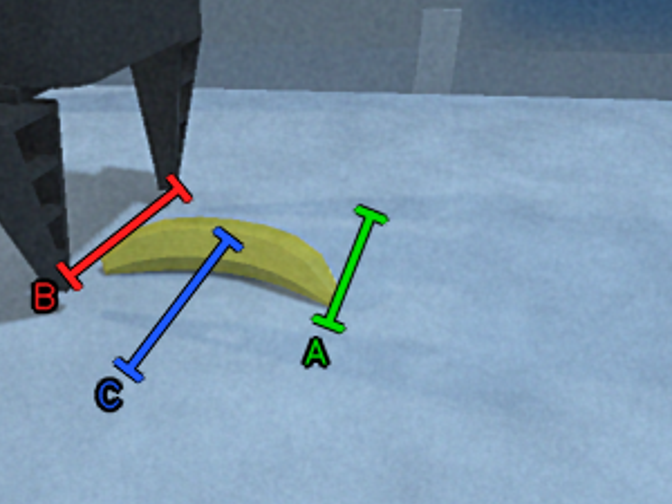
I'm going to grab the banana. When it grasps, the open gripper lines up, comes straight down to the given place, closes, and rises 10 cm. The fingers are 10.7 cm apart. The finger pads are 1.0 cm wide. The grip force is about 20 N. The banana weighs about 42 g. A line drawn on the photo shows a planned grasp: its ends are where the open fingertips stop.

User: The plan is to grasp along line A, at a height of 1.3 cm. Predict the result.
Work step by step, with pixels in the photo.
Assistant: Open fingertips: [328, 323] and [371, 214]
Way in: clear.
Between the pads: nothing. They close 0.2 cm short of it.
Answer: The fingers miss it, and close on air.
